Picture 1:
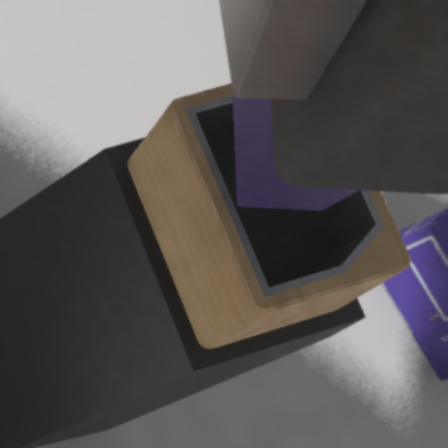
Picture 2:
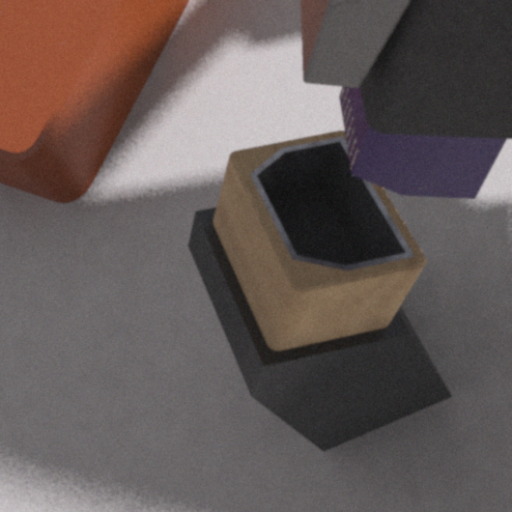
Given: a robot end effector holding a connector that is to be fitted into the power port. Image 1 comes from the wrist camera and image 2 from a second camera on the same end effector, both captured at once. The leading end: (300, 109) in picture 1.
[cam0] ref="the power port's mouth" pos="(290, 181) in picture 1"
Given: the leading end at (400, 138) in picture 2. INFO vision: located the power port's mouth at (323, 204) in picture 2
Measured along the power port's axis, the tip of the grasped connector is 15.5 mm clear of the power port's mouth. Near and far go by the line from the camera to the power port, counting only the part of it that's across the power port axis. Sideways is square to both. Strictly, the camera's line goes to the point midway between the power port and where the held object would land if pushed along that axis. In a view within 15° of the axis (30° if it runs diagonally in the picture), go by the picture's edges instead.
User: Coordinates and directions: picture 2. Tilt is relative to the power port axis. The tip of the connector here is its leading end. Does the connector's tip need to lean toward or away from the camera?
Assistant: It needs to lean away from the camera.
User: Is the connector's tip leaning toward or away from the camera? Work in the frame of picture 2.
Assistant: It's leaning toward the camera.
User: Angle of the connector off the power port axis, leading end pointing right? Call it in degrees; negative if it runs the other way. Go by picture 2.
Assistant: +2
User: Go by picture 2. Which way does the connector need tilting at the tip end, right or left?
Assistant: Left
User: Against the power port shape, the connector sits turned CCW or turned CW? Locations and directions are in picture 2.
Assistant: CW
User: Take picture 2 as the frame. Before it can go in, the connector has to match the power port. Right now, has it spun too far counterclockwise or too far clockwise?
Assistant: clockwise
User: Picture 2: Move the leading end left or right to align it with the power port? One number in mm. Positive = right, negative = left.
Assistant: -5.7
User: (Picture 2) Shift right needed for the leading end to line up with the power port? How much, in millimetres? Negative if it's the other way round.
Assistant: -5.7
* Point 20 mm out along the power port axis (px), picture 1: (380, 101)
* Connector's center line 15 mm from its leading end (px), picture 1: (381, 42)
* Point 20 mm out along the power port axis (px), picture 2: (364, 104)
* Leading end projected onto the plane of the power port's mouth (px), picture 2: (365, 212)
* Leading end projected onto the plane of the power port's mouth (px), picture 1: (239, 170)
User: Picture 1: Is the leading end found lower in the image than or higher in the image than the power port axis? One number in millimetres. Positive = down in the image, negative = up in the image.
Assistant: -4.8
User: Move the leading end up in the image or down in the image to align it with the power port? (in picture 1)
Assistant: Down
